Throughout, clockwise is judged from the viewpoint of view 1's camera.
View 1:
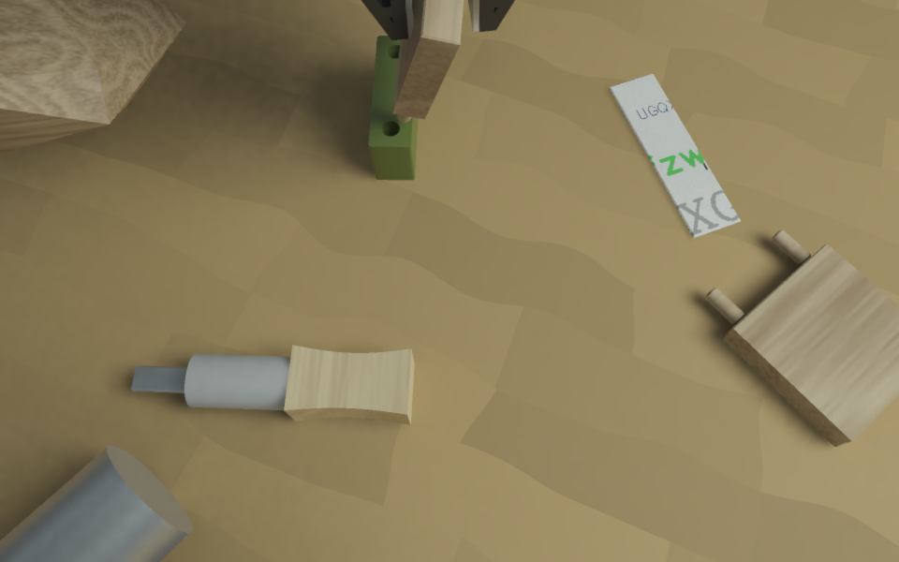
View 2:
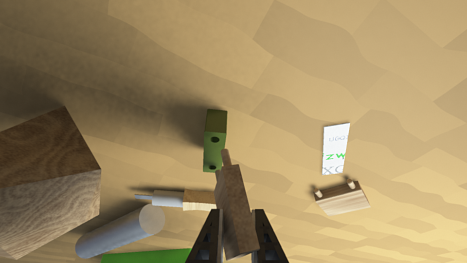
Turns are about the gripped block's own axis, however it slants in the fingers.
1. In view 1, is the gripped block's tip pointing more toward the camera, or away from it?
Away
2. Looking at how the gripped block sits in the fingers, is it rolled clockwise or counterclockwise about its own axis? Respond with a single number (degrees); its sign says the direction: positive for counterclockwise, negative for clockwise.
-11.1
